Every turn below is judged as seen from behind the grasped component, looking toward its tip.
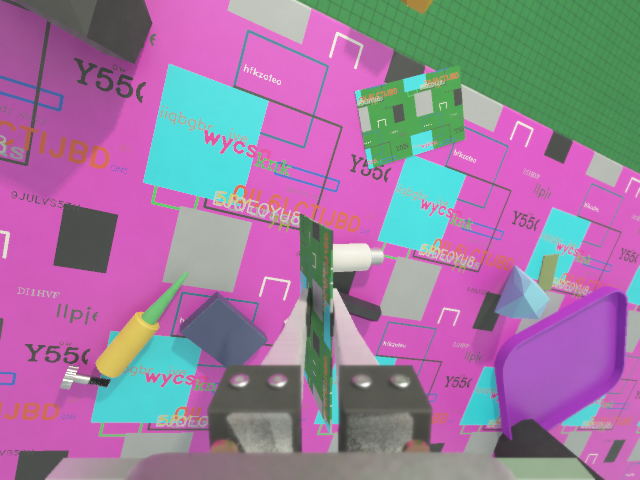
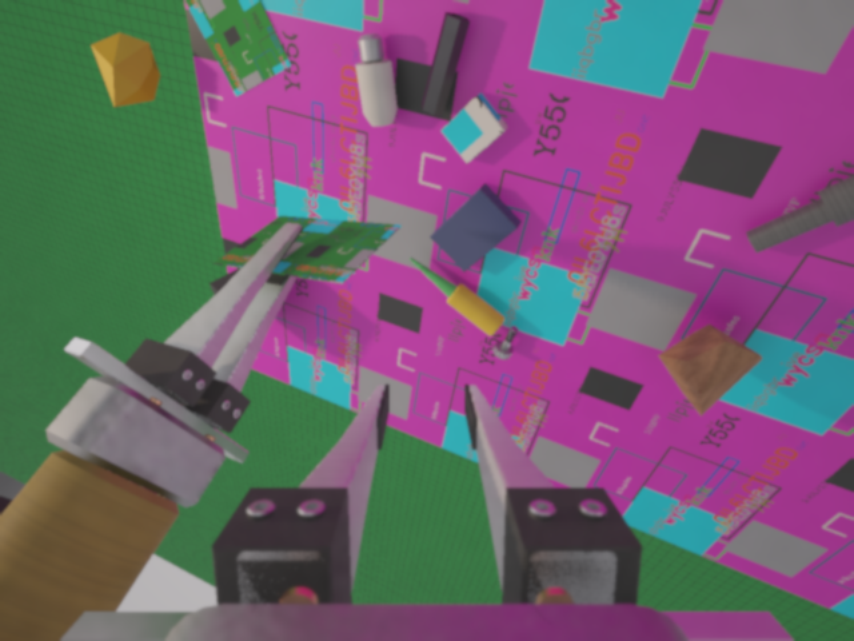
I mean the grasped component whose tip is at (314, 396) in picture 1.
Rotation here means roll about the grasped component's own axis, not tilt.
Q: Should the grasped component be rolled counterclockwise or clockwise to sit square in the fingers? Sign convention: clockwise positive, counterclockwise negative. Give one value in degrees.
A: 16
